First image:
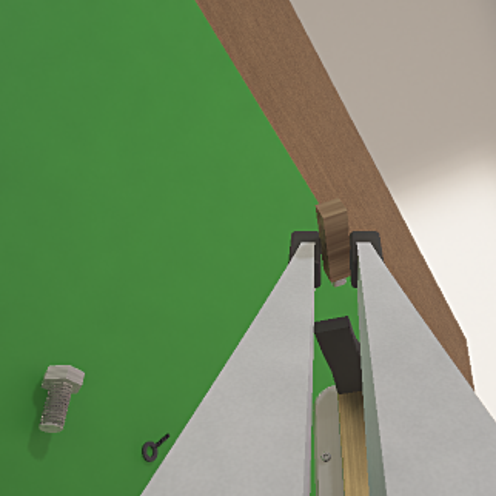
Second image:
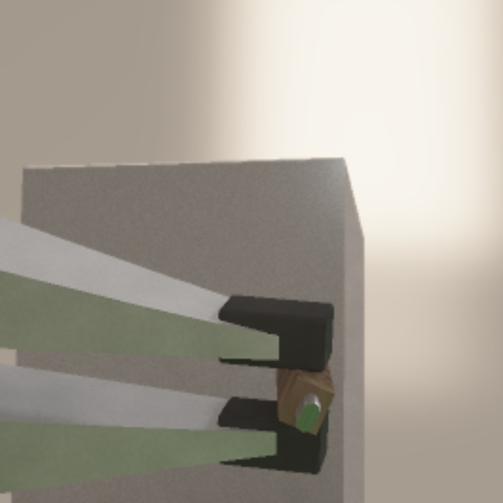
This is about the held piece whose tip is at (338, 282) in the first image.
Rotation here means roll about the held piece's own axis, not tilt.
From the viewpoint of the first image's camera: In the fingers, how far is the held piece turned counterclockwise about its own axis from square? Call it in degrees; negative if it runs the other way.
22
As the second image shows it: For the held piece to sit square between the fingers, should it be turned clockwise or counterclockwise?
counterclockwise
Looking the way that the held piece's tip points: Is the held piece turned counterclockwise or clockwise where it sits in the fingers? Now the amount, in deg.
counterclockwise, 22°
